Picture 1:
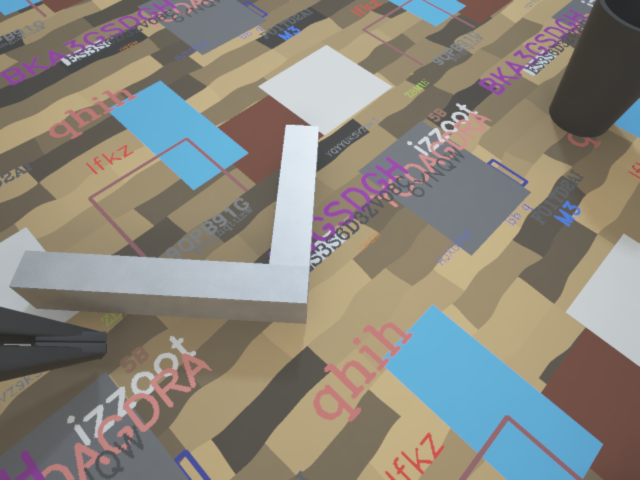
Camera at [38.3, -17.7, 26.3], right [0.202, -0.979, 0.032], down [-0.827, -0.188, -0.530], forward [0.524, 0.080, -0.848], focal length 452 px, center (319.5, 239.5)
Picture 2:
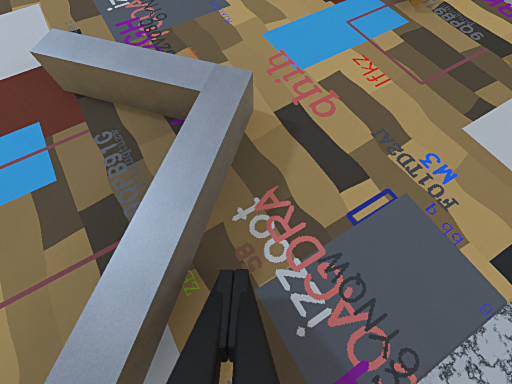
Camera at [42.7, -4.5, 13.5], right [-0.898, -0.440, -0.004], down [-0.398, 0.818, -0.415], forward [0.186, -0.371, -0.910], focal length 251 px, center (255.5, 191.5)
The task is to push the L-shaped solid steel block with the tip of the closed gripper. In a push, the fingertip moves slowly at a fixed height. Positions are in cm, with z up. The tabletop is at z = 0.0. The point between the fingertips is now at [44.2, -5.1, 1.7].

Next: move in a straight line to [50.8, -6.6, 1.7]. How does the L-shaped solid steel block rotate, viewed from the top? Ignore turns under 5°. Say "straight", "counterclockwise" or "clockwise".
clockwise

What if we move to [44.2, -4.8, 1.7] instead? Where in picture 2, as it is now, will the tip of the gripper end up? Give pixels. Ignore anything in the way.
[231, 283]

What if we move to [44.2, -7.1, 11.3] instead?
[245, 55]

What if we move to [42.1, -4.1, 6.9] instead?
[273, 333]
